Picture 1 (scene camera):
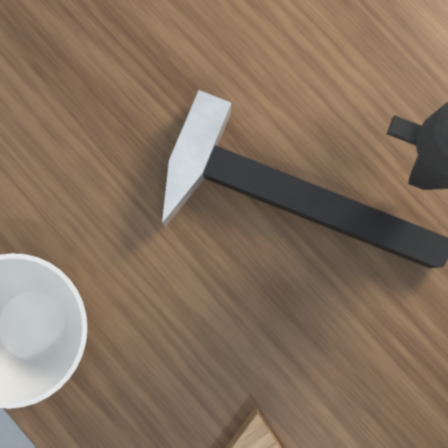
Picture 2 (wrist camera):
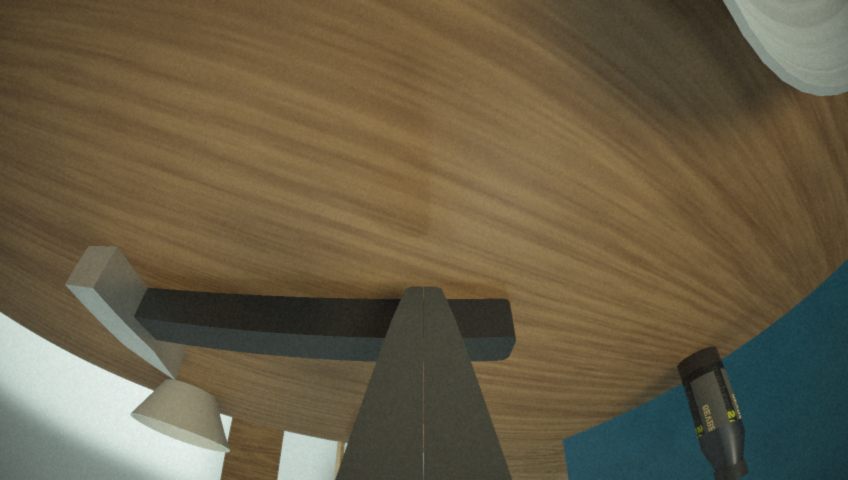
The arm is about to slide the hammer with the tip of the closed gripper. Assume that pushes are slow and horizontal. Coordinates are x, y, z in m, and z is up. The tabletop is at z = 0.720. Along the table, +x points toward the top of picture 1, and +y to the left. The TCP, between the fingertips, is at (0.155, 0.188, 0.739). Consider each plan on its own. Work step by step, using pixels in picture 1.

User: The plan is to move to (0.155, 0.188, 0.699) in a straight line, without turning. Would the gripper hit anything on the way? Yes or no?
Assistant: Path of the gripper's tip: (416, 183) to (401, 191)
Height above the table: 0.019 m to -0.021 m
After 0.019 m, a finger hits the table at (410, 185).
Answer: Yes

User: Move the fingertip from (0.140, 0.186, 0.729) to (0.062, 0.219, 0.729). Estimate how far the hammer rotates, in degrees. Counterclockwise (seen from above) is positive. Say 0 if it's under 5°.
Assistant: Center of mass: (209, 156)
Path: (415, 203) to (378, 297)
Looking along the push, its line passes 0.173 m left of the center of mass.
Pushing on the left turns it clockwise.
Answer: -22

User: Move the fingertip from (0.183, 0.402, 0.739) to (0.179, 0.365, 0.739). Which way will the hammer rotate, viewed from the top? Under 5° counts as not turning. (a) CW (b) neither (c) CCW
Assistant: Center of mass: (209, 156)
Path: (155, 149) to (200, 154)
Looking along the push, its line passes 0.001 m left of the center of mass.
That leaves almost no lever to turn it.
Answer: b

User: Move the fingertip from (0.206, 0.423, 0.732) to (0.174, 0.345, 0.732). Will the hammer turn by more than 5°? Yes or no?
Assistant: Center of mass: (209, 156)
Path: (130, 124) to (223, 161)
Looking along the push, its line passes 0.001 m left of the center of mass.
That leaves almost no lever to turn it.
Answer: No
